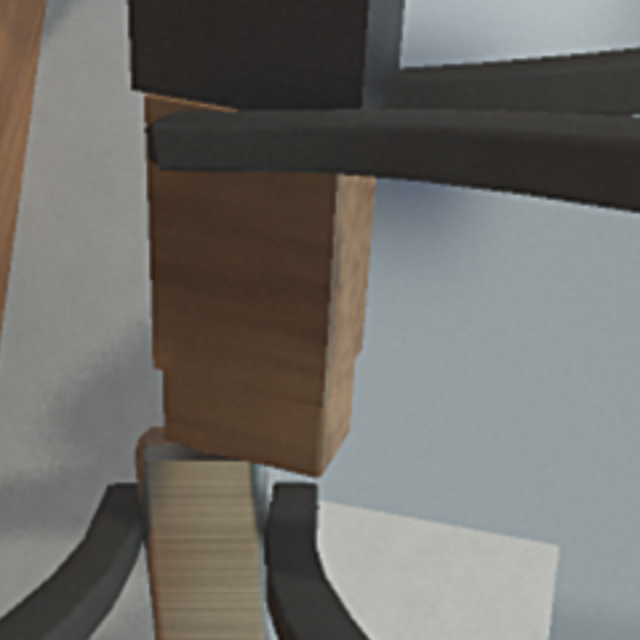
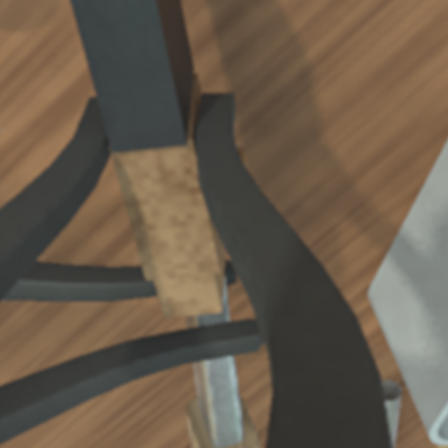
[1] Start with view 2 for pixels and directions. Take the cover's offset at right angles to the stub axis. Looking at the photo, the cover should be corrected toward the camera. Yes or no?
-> No
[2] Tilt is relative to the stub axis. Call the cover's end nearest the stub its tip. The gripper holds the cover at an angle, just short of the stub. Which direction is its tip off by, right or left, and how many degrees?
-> Right, 4 degrees
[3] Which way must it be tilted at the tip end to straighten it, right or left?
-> left
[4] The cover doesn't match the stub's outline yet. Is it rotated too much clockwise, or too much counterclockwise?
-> It's rotated too much clockwise.
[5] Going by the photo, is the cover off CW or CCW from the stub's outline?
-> It's off 18° CW.
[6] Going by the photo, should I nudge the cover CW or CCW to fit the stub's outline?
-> Nudge it 18° CCW.
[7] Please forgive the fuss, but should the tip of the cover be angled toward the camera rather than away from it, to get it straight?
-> Yes
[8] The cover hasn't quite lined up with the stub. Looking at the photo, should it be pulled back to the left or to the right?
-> It should be pulled back to the right.
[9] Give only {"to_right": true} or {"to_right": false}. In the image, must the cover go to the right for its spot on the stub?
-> {"to_right": true}
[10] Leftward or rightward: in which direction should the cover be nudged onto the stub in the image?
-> Rightward
